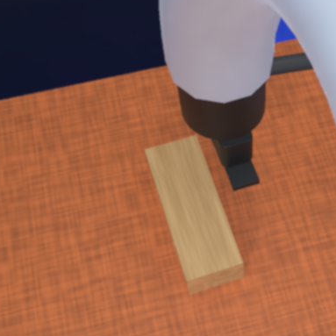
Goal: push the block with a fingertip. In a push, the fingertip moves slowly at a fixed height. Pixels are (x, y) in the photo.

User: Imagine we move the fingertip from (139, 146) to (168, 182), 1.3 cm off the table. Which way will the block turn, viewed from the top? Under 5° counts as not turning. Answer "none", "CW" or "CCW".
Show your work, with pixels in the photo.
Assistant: In the photo, it goes mostly down.
The center of mass is at (193, 211).
The push's line passes through the center of mass.
Pushing down, through the center of mass, slides it with almost no turn.
Answer: none
